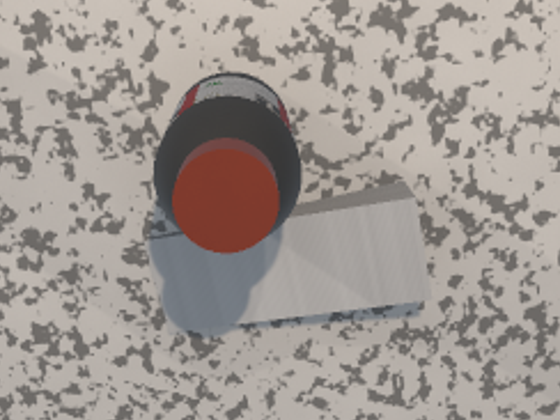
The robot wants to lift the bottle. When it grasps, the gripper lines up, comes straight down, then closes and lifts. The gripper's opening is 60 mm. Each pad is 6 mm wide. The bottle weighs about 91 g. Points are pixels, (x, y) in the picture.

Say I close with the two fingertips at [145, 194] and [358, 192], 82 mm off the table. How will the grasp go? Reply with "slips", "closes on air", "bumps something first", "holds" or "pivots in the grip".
holds
